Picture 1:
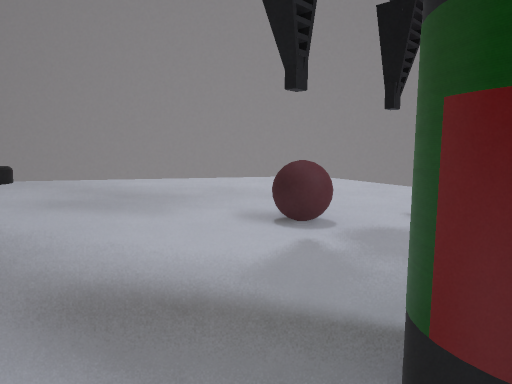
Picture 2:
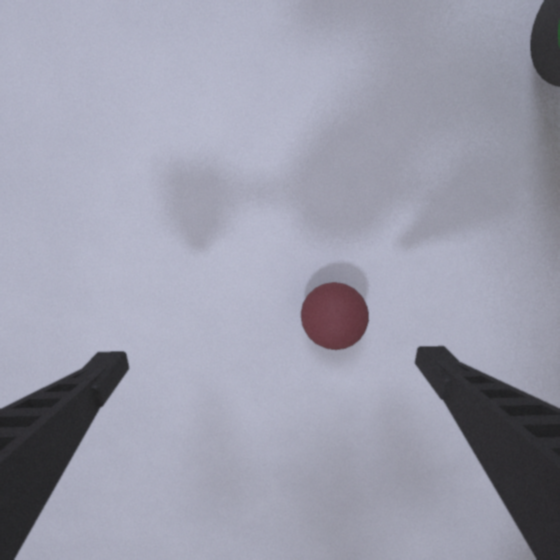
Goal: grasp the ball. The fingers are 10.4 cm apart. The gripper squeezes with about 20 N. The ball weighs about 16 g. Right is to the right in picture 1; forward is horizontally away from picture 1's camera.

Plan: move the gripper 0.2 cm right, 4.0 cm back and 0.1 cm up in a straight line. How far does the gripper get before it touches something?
All the way
